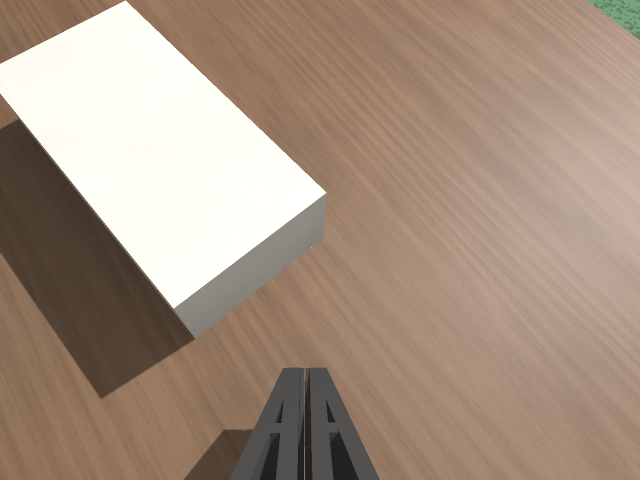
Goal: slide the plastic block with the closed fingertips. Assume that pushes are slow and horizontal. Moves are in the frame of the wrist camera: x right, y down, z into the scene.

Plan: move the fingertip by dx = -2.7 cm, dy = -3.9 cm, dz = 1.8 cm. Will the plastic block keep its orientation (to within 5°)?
Yes
